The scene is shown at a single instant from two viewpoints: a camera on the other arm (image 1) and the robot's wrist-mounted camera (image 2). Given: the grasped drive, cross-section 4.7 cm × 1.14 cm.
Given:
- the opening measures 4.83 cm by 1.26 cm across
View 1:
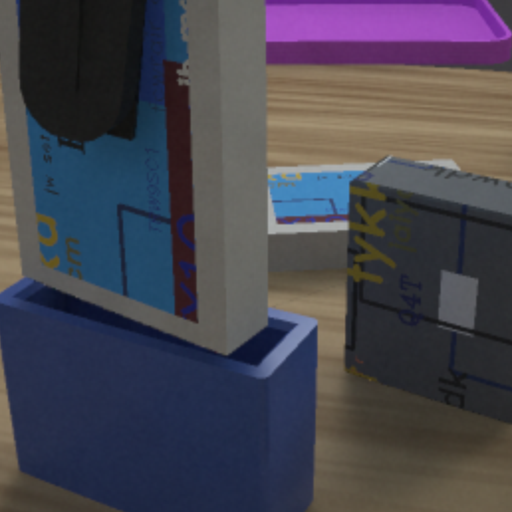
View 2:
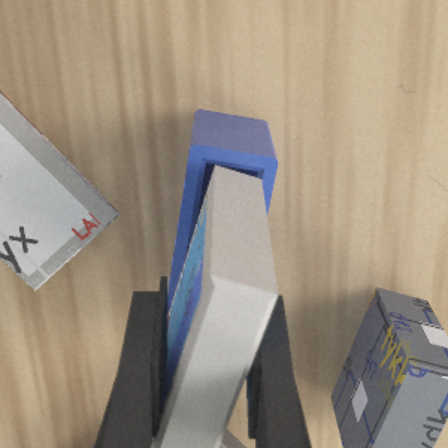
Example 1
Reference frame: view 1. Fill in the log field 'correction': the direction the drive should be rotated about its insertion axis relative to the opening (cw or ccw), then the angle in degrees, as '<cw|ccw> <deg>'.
ccw 8

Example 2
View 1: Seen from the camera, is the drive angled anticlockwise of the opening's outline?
No

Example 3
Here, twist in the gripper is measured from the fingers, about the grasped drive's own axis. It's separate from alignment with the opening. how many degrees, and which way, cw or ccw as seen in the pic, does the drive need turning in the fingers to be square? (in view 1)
15° ccw

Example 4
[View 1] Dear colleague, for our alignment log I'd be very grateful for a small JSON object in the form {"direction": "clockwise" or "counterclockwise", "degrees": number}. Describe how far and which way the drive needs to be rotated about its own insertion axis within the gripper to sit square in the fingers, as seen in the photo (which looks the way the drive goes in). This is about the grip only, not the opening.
{"direction": "counterclockwise", "degrees": 15}

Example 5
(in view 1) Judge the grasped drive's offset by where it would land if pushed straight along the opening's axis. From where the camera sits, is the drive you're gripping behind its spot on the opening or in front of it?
In front

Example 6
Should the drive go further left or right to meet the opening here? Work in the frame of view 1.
right
